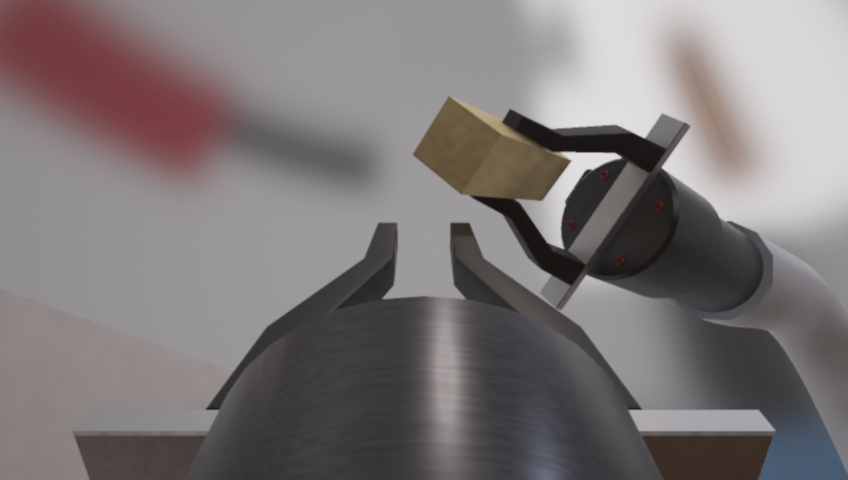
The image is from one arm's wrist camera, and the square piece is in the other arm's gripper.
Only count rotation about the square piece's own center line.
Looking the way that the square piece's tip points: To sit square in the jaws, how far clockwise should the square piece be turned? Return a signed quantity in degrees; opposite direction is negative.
4
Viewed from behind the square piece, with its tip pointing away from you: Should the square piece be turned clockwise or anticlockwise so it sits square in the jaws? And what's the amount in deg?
clockwise, 4°
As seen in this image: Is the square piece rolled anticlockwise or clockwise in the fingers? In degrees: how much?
clockwise, 4°
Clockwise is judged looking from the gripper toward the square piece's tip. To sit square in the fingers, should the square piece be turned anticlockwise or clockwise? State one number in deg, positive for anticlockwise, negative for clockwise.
-4
